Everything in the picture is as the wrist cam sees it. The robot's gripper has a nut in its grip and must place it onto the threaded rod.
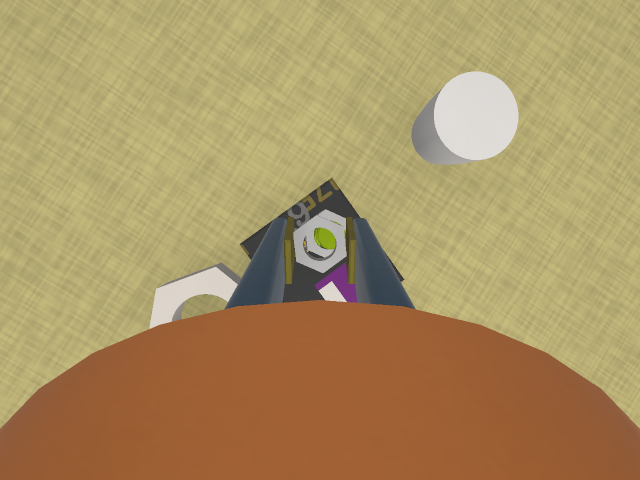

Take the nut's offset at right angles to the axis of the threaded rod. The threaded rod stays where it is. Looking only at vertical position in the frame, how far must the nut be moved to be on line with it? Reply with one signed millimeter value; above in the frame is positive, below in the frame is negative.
+2 mm
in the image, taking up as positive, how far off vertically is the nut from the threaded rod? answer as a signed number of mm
-2 mm
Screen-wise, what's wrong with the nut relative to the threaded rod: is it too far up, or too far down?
It's too far down on the screen.
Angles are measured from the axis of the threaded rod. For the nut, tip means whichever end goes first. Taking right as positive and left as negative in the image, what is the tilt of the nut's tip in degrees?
5.9°
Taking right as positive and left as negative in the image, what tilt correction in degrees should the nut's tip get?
-5.9°
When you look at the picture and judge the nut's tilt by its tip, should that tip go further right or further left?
The tip should go further left.
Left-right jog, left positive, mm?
-4 mm
